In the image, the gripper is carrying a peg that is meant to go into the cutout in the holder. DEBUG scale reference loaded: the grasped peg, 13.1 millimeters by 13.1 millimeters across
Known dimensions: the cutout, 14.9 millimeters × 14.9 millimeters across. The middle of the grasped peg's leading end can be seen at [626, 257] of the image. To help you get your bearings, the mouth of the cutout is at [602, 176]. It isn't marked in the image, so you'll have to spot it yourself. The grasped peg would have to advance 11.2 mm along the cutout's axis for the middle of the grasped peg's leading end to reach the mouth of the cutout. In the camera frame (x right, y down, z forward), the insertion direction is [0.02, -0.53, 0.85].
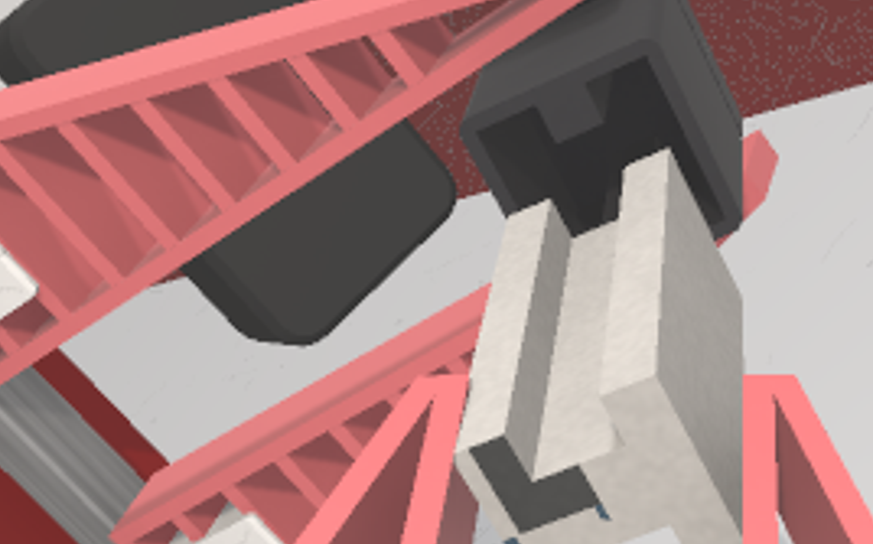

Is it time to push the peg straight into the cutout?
No. Move the peg 2.7 mm left and 1.4 mm to the near side. Then slide it straight in.
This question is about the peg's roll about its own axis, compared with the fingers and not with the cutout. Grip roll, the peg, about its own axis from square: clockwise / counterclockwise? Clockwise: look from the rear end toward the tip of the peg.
Counterclockwise
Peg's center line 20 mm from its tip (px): [613, 390]
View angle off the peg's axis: 26°
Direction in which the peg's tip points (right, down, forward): [0.01, -0.54, 0.84]
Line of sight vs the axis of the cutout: 23°
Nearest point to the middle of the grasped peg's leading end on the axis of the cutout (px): [592, 234]
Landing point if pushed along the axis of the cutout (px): [634, 198]
